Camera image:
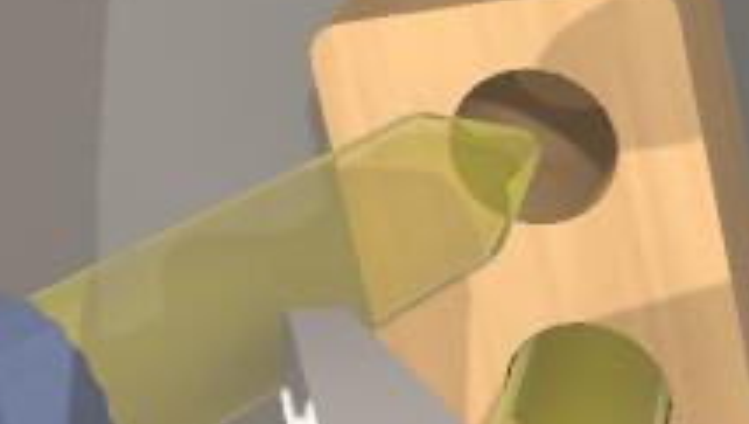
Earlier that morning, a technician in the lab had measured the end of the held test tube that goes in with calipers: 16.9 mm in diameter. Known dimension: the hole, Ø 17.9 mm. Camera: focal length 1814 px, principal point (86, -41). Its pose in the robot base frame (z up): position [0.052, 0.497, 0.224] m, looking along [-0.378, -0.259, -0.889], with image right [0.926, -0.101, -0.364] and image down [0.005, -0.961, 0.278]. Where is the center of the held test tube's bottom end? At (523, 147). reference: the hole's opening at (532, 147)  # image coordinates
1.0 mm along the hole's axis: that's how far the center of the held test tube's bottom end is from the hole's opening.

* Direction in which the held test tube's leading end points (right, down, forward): [0.72, -0.23, 0.66]
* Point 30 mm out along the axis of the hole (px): (485, 267)
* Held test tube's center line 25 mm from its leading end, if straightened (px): (483, 245)
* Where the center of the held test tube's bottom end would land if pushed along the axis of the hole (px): (524, 143)
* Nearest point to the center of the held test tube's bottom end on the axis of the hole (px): (530, 151)
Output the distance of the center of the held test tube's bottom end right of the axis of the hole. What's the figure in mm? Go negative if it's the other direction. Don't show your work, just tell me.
-1
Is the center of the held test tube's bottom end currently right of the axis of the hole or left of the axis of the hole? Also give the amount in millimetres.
1 mm left
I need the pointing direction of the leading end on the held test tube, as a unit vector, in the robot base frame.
[0.41, -0.02, -0.91]
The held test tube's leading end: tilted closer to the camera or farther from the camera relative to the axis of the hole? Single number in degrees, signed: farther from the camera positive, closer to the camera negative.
-8
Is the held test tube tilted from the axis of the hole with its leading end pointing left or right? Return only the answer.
Right
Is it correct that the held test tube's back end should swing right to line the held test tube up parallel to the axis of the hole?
Yes
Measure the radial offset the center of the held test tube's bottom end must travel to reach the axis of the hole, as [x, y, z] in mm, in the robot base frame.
[0.8, -0.4, 0.0]
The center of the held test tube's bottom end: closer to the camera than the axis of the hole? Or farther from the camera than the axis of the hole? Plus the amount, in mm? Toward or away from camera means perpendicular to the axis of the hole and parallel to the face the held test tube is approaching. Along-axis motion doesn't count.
0 mm
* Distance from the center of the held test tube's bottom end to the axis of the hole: 1 mm
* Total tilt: 24°
